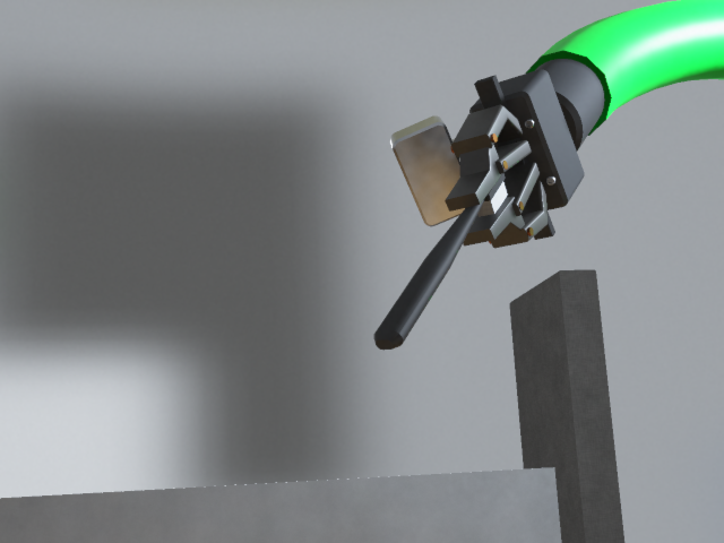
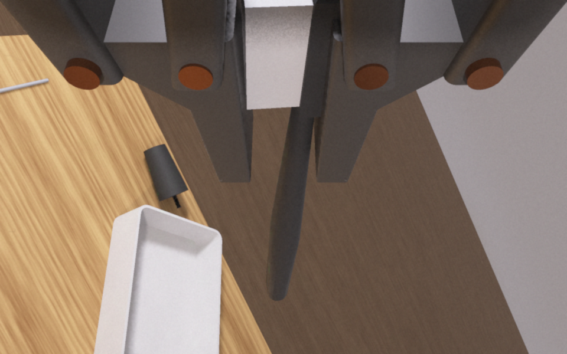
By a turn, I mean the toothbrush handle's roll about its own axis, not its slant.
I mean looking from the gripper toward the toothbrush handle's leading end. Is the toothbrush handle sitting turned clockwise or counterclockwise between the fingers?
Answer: Counterclockwise
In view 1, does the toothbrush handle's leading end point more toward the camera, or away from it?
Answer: Toward
